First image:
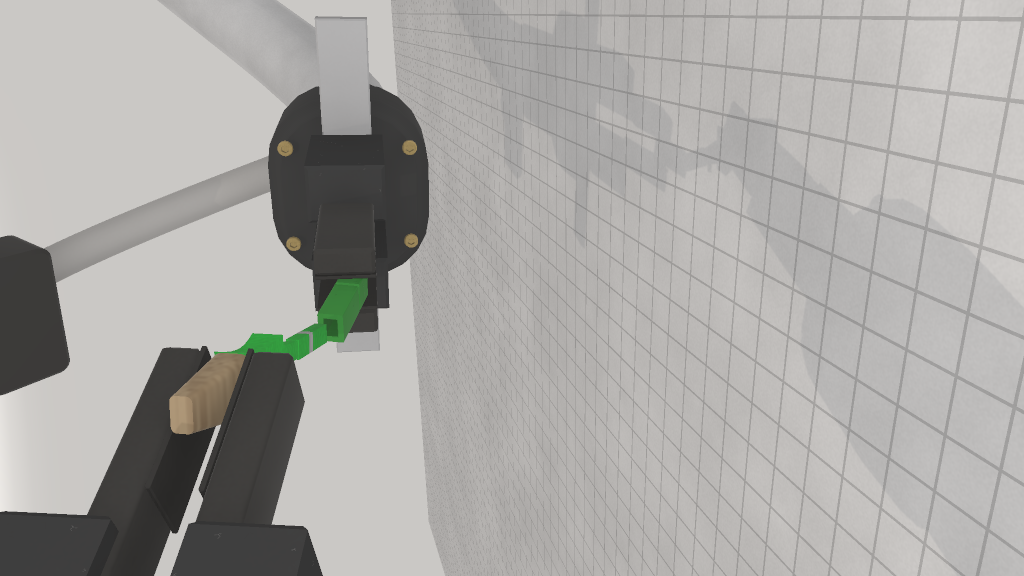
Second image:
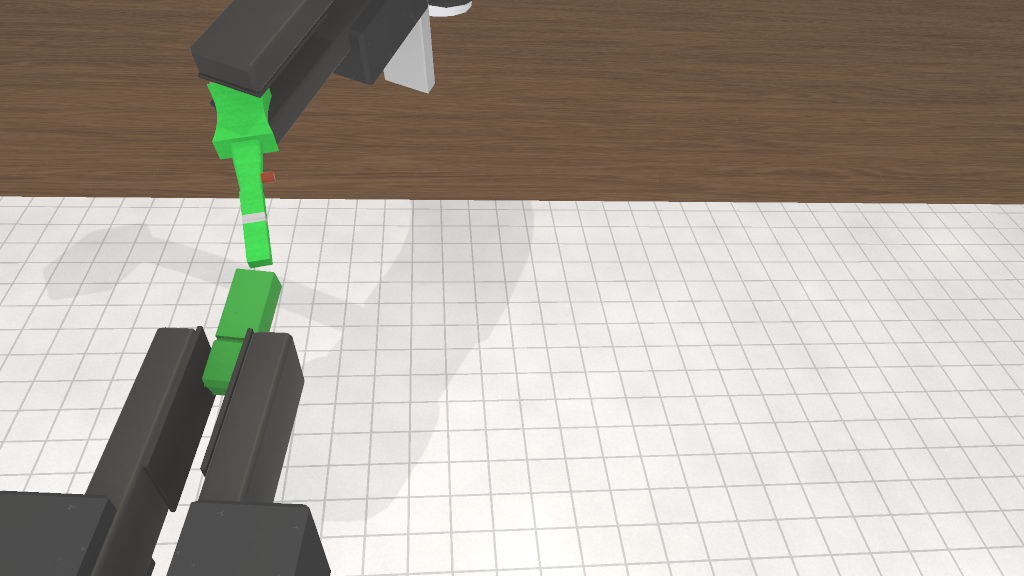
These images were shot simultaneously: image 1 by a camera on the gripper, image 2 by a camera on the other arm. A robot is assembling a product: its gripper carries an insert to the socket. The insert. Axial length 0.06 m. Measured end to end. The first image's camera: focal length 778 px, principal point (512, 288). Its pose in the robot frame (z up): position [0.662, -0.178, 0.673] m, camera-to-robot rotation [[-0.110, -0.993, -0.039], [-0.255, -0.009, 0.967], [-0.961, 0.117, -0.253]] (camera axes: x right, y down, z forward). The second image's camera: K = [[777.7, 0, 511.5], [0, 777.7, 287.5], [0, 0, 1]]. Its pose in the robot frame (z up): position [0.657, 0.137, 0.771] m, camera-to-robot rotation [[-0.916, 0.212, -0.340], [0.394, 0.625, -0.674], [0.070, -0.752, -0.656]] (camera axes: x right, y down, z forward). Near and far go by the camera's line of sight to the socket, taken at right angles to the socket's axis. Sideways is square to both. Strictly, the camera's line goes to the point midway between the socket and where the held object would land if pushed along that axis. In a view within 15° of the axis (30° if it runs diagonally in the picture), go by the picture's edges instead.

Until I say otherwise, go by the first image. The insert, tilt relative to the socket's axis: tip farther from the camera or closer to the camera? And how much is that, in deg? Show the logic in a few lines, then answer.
Tip at (321, 332)
50 mm back along its center line: (212, 396)
If it were straight, that would be at (237, 481)
The difference has a component of 52.9 px closer to the camera
At about 4.08 px/mm, that's 52.9 / 4.08 = 13.0 mm
Its back end leans asin(13.0 / 50) = 15° that way, so its tip points farther from the camera
=> 15 deg farther

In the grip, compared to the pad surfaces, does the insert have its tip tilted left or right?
right

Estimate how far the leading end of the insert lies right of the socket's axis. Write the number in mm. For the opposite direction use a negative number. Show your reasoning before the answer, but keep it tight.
Tip at (321, 332), socket at (330, 328)
Gap along the axis ≈ 2.3 mm
Pushed straight in, it lands at (324, 327)
Its miss has a component of 6.1 px left
Scale that way ≈ 4.25 px/mm
Offset = 6.1 / 4.25 = 1.4 mm
=> -1.4

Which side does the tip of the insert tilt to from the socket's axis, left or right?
right

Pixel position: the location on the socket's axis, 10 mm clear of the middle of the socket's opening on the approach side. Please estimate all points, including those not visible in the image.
(318, 351)

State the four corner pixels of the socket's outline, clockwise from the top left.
(323, 319), (336, 320), (338, 337), (324, 335)

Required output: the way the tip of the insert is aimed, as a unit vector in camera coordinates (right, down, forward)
[0.14, -0.17, 0.98]

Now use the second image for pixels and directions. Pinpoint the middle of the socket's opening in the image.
(259, 277)

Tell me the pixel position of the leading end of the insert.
(260, 263)

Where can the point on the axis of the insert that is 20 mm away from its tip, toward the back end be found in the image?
(250, 178)

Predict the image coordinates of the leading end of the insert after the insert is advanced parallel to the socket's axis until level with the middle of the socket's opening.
(256, 273)

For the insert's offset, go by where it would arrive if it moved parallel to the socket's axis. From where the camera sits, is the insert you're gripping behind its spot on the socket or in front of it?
In front

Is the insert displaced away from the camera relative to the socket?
No
